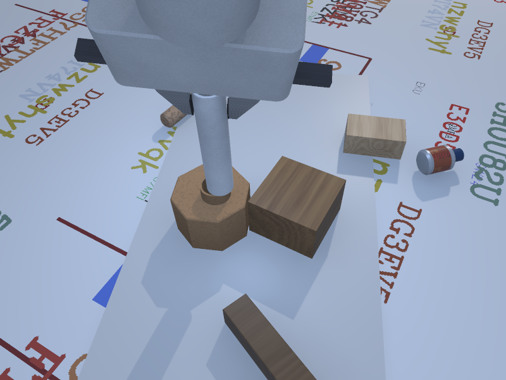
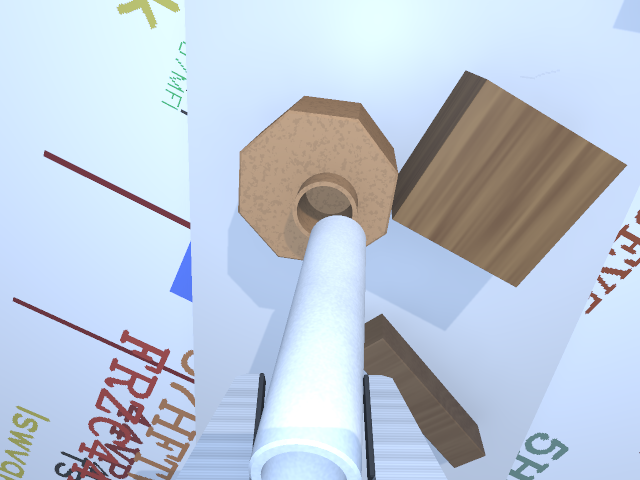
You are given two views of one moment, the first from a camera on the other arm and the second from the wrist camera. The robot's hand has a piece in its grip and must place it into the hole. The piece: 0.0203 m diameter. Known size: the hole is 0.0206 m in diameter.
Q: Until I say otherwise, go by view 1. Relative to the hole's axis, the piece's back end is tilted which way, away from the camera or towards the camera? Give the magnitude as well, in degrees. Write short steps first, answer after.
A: If it were straight, the piece would be seen about 42° from end-on
It's seen about 40° from end-on
Its back end leans 42 - 40 = 2° towards the camera, so its tip points away from the camera
=> 2° towards

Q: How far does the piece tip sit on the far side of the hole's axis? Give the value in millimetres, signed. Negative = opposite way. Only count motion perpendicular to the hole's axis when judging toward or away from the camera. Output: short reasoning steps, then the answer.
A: View 1: tip at (220, 185), hole at (214, 184)
View 2: tip at (337, 241), hole at (324, 212)
Let g be the gap along the axis, d the offset away from view 1's camera, and s the offset to the right in view 1
s ≈ 4.1 mm
In view 1 it looks -1.2 mm out along the axis: 0.68 g + 0.74 d - 0.01 s = -1.2
In view 2 it looks 8.6 mm out along the axis: 0.39 g - 0.84 d - 0.38 s = 8.6
Solving: g = 7.6 mm, d = -8.6 mm
=> -8.6

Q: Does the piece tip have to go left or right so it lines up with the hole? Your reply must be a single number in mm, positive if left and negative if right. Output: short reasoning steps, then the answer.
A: Tip at (220, 185), hole at (214, 184)
Gap along the axis ≈ 7.6 mm
Pushed straight in, it lands at (221, 192)
Its miss has a component of 5.3 px right
Scale that way ≈ 1.29 px/mm
Offset = 5.3 / 1.29 = 4.1 mm
=> 4.1
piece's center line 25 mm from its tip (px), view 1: (217, 163)
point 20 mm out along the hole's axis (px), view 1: (212, 166)
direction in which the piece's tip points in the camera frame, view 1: [0.02, 0.62, 0.79]
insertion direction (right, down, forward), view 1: [0.02, 0.65, 0.76]
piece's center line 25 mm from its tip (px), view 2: (332, 279)
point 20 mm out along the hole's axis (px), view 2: (318, 235)
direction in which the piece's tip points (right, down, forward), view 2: [0.10, -0.47, 0.88]
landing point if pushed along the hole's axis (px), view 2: (339, 232)
